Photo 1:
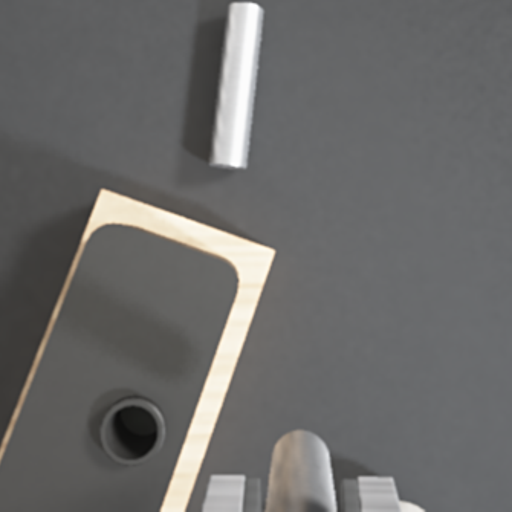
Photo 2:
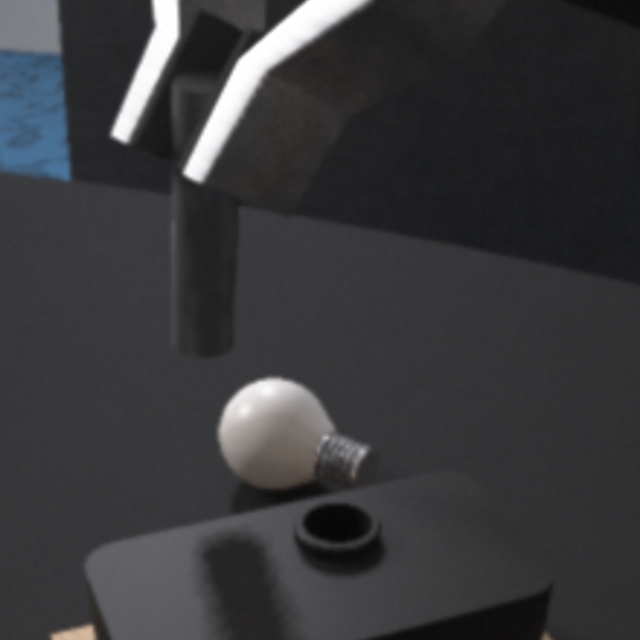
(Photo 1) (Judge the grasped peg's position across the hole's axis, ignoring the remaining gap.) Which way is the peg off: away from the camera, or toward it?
toward
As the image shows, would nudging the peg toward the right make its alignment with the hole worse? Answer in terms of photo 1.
Yes
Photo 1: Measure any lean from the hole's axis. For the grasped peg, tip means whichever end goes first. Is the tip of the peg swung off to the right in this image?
Yes.
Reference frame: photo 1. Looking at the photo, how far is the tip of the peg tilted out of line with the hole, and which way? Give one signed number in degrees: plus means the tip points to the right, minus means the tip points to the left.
5°
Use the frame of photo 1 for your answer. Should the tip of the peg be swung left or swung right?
It should be swung left.
